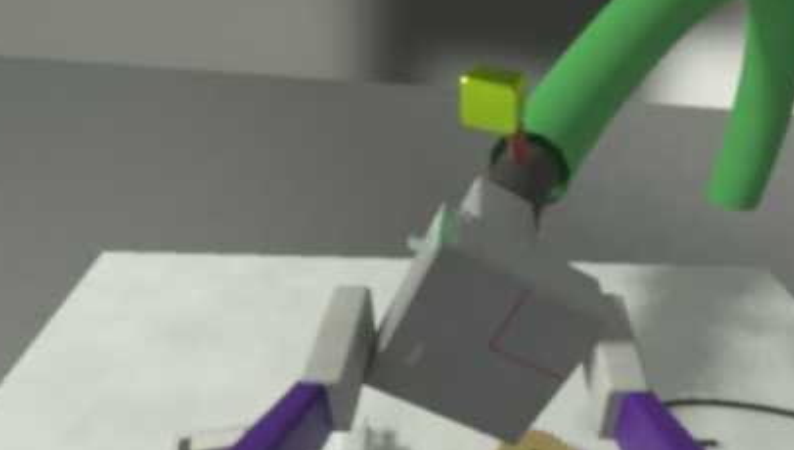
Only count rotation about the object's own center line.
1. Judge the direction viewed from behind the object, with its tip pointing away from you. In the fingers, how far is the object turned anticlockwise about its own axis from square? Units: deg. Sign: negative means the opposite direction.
-26.8
